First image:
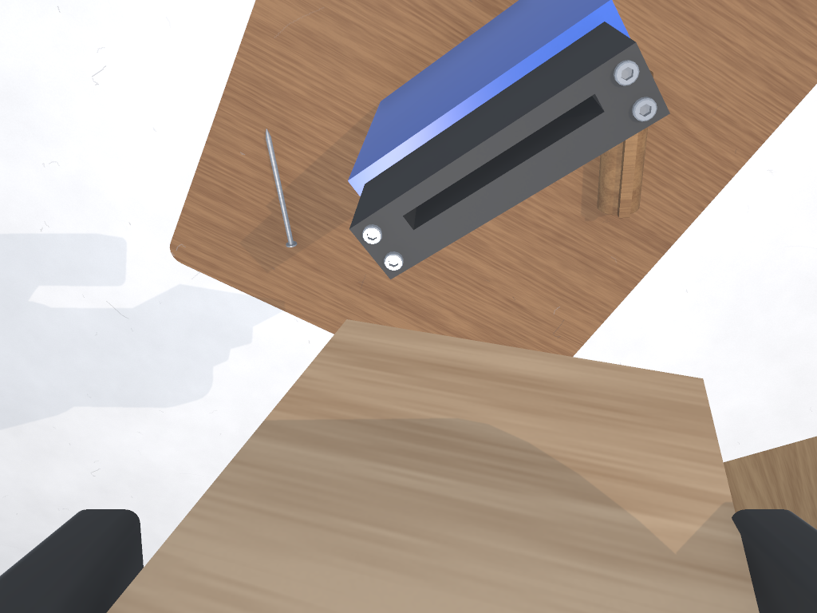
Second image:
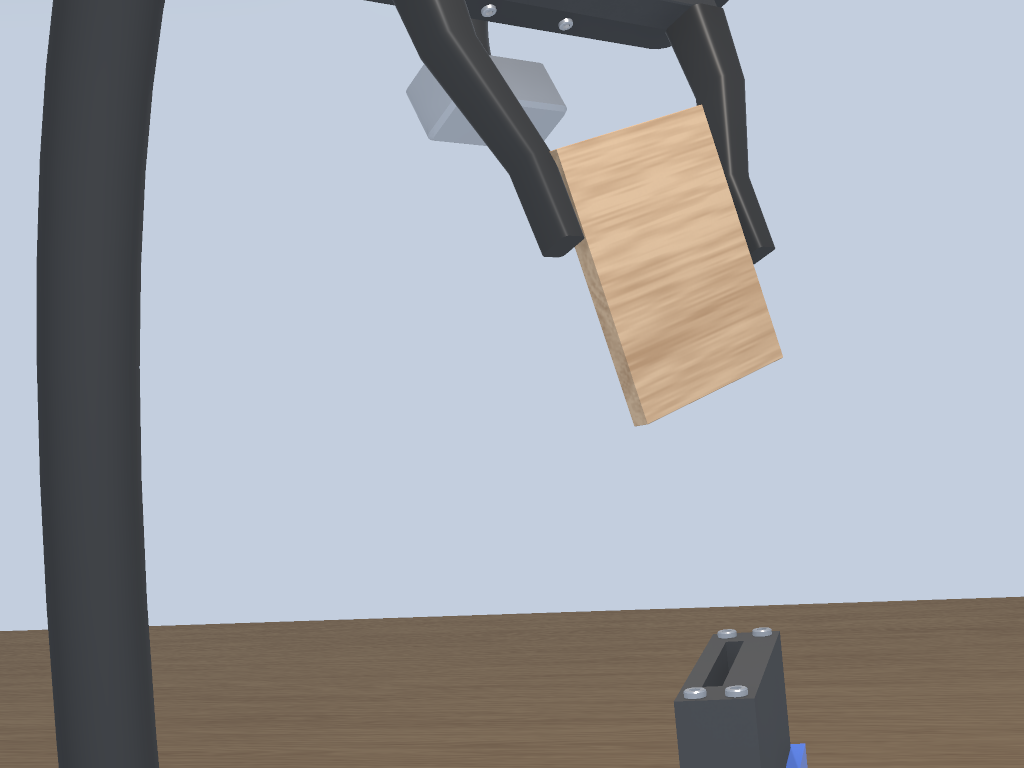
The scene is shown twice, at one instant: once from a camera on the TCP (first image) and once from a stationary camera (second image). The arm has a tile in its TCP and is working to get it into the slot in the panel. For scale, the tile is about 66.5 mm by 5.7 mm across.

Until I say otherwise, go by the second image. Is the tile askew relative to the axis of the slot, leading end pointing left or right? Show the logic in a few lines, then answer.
Leading end at (711, 390)
50 mm back along its center line: (661, 236)
If it were straight, that would be at (696, 229)
The difference has a component of 35.7 px left
At about 3.28 px/mm, that's 35.7 / 3.28 = 10.9 mm
Its tail end leans asin(10.9 / 50) = 13° that way, so its leading end points right
Final answer: right
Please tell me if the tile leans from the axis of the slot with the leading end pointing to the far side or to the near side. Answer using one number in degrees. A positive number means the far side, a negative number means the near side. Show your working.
If it were straight, the tile would be seen about 88° from end-on
It's seen about 82° from end-on
Its tail end leans 88 - 82 = 6° to the near side, so its leading end points to the far side
Final answer: 6
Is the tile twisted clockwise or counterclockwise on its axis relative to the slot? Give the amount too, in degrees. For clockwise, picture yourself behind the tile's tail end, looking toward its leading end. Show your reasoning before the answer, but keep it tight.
Across its leading end, its midline runs from (705, 392) to (718, 389)
Matched to the slot, that would run from (703, 393) to (720, 388)
So it's rolled about 36° clockwise
Final answer: clockwise, 36°
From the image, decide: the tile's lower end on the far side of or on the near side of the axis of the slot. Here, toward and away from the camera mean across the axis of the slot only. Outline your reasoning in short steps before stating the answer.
The second image: leading end at (711, 390), slot at (724, 662)
The first image: leading end at (510, 359), slot at (497, 166)
Let g be the gap along the axis, d the offset away from the second image's camera, and s the offset to the right in the second image
s ≈ 4.1 mm
In the second image it looks 82.5 mm out along the axis: 0.98 g + 0.2 d = 82.5
In the first image it looks -3.9 mm across the axis (right is positive): 0.88 d + 0.47 s = -3.9
Solving: g = 85.5 mm, d = -6.6 mm
Final answer: near side
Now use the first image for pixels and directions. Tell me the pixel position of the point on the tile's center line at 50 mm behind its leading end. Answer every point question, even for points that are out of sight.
(450, 575)
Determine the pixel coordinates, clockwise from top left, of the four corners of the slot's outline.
(402, 215), (594, 93), (604, 111), (413, 230)
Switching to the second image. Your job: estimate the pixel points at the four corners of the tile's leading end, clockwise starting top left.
(634, 426), (769, 360), (783, 357), (647, 424)
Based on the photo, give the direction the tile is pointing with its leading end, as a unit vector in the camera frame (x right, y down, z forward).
[0.32, 0.94, 0.10]
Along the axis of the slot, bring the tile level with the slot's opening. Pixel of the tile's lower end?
(737, 665)
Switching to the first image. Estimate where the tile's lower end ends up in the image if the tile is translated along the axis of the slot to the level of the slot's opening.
(488, 190)
